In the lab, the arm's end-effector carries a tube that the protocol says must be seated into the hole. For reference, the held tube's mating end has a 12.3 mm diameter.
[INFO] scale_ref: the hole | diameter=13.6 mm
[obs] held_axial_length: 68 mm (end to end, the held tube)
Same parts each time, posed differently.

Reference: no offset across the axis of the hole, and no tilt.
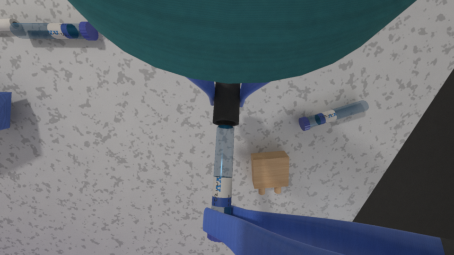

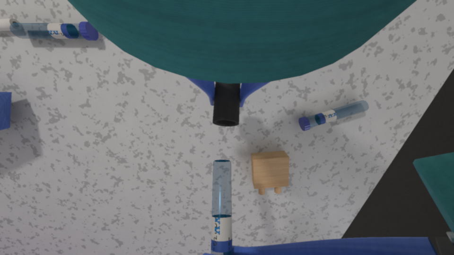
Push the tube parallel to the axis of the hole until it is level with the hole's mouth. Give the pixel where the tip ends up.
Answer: [224, 124]

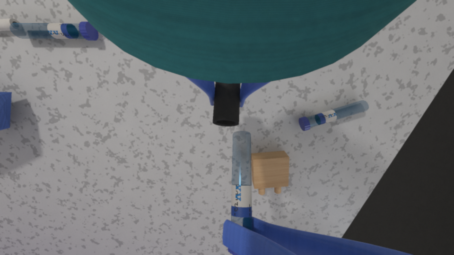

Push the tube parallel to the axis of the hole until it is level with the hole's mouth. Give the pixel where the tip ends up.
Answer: [242, 123]

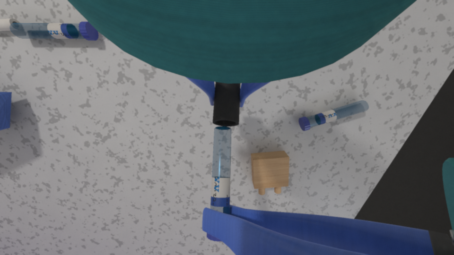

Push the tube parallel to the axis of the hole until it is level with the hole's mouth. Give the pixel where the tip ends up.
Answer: [223, 123]

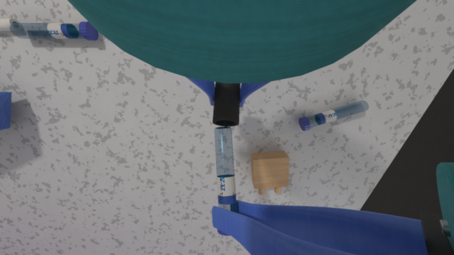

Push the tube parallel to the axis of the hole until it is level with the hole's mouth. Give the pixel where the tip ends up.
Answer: [223, 124]

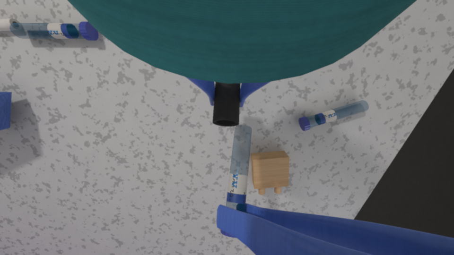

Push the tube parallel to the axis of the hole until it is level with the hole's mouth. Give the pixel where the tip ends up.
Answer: [243, 125]

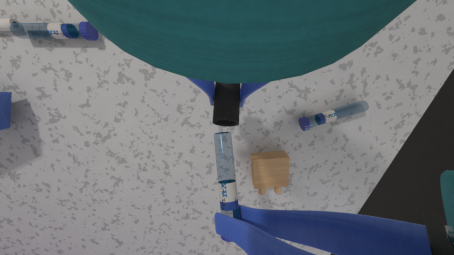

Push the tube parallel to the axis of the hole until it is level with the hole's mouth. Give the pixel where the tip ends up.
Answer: [222, 123]

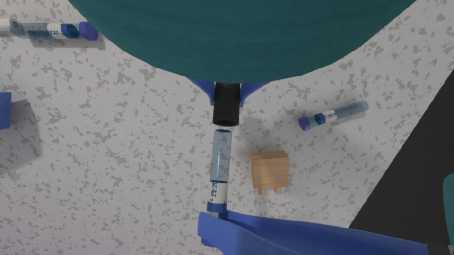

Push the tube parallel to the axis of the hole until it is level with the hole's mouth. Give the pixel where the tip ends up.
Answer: [223, 122]
